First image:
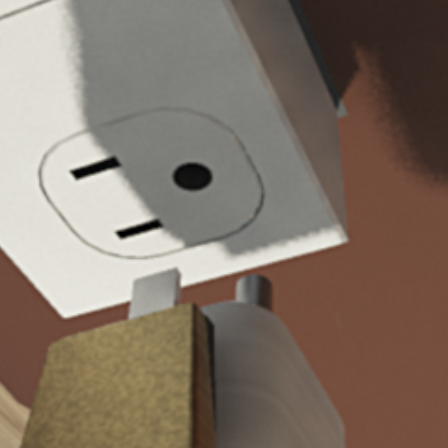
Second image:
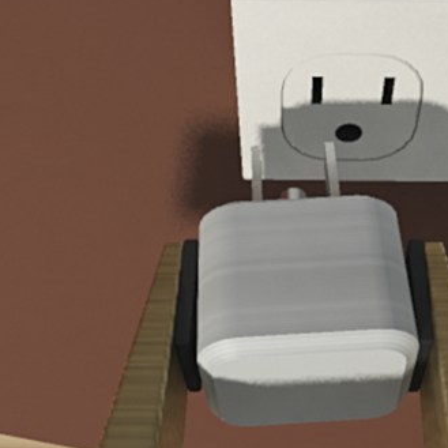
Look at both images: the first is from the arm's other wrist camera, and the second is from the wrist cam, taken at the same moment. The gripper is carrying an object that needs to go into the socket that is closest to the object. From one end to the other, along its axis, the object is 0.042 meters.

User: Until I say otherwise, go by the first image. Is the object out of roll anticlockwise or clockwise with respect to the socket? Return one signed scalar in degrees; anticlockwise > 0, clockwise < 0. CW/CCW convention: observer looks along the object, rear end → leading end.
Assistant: 1
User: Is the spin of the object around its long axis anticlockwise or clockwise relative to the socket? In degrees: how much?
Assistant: 1 degree anticlockwise
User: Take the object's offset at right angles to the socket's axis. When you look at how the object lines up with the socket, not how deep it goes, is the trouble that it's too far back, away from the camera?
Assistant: Yes
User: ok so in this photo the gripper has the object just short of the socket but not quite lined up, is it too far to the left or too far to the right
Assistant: too far to the right
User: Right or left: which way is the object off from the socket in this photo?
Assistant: It's off to the right.
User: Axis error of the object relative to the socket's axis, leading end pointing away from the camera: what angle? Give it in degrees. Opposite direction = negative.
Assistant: 3
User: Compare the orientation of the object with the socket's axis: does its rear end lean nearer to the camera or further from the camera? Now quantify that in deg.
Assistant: 3 degrees nearer
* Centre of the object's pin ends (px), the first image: (213, 295)
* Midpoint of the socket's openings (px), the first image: (152, 189)
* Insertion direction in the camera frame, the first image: [0.01, -0.81, 0.58]
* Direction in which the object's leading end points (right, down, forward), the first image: [0.04, -0.78, 0.63]
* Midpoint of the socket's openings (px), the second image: (350, 111)
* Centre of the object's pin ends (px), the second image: (292, 173)
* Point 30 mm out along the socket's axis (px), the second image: (357, 244)
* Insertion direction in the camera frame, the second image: [0.00, -0.80, 0.60]
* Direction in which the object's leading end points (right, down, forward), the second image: [-0.07, -0.80, 0.60]
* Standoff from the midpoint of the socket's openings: 11.5 mm
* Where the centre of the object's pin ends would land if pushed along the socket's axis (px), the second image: (293, 127)
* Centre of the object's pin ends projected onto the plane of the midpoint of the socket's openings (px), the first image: (214, 230)
